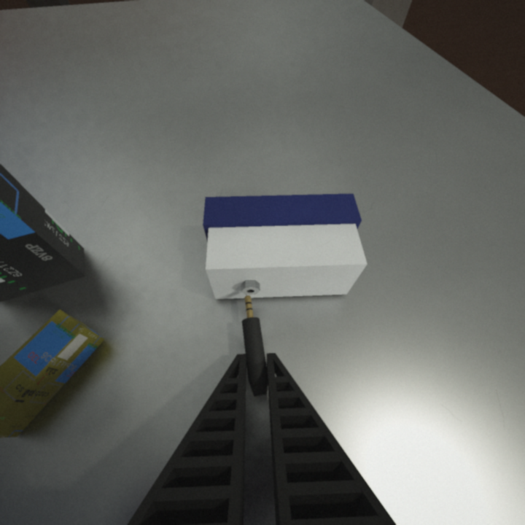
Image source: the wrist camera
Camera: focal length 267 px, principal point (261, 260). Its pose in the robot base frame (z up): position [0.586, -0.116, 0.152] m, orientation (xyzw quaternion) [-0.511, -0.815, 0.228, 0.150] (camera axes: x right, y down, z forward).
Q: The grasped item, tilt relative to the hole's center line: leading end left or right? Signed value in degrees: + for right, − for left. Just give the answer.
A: -5.9
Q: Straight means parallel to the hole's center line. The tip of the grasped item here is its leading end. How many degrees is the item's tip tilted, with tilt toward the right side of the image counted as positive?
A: -5.9°
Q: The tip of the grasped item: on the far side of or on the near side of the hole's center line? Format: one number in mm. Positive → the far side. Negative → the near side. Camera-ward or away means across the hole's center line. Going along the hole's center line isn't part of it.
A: +6
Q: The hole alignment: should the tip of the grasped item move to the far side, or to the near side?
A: near side
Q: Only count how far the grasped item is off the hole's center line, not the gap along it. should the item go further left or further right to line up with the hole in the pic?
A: further right
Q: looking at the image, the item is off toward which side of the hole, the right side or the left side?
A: the left side
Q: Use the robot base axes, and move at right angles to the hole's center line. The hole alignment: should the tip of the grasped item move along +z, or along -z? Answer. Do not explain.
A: +z
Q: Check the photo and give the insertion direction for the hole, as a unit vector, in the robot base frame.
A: [-0.88, -0.47, 0.00]
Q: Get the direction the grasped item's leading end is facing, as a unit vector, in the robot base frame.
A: [-0.83, -0.56, 0.00]
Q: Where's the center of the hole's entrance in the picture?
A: (250, 291)
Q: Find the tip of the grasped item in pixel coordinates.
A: (247, 296)
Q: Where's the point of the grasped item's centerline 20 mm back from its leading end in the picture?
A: (252, 331)
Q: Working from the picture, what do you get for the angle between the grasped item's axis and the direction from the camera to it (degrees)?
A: 65.9
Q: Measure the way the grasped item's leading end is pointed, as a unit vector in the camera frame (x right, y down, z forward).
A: [-0.15, -0.84, 0.52]
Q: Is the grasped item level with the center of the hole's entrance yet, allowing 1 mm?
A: yes
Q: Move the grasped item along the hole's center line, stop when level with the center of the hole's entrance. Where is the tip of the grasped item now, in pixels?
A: (247, 295)
